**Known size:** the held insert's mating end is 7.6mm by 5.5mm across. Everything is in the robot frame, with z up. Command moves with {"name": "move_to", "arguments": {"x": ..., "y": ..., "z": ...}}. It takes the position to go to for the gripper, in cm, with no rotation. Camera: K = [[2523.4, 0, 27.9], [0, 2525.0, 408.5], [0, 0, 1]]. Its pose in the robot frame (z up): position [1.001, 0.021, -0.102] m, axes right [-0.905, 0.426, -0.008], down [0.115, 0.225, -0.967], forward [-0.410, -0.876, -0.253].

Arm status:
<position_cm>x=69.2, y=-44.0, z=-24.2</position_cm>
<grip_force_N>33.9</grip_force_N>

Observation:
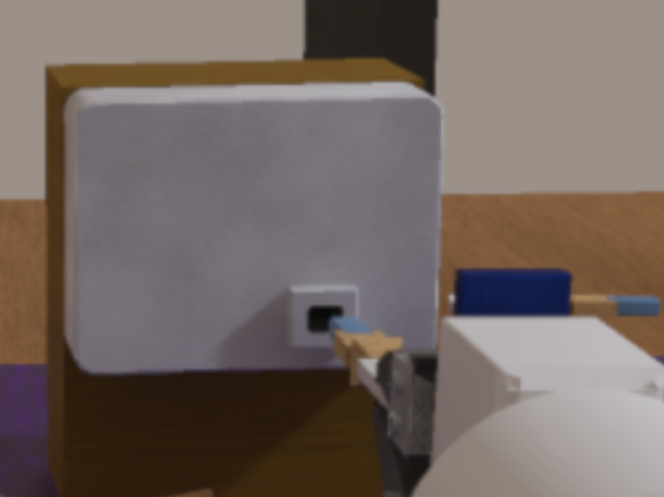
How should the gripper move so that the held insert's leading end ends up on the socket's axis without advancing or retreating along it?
{"name": "move_to", "arguments": {"x": 69.5, "y": -44.1, "z": -24.2}}

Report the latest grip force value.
33.9 N
